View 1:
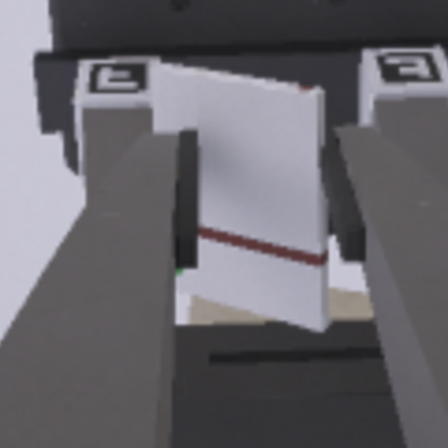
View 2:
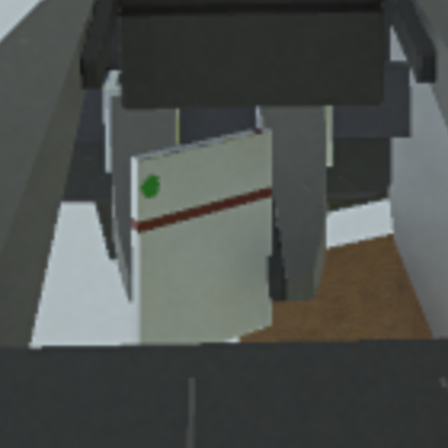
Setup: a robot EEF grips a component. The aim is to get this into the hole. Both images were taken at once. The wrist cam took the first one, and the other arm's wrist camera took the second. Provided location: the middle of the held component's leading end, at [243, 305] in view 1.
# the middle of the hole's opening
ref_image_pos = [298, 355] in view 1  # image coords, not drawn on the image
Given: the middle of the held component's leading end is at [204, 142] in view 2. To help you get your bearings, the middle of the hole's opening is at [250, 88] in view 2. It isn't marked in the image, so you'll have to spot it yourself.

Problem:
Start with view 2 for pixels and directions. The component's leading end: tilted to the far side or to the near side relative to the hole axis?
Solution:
Far side

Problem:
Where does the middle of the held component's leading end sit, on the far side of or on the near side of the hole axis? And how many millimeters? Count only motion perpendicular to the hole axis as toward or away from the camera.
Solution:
Far side, 1 mm

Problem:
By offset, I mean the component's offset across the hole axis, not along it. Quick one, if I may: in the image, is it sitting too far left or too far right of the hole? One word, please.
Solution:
left

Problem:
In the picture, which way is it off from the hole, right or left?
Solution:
left

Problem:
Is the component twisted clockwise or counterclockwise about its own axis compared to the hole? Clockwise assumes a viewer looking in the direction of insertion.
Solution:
Clockwise

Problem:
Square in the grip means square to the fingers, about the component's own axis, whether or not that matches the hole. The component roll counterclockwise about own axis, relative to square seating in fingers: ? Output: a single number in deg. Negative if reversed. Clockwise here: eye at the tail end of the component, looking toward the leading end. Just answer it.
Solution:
-32
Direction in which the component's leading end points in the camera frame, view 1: [0.05, 0.97, 0.25]
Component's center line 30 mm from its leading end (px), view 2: [204, 333]
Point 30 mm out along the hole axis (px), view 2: [253, 275]
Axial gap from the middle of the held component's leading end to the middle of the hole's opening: 9 mm
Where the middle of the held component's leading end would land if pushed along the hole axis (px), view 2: [202, 86]
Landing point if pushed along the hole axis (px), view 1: [245, 362]

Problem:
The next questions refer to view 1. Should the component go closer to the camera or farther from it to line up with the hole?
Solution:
Farther

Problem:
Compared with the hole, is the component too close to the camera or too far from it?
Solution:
Too close
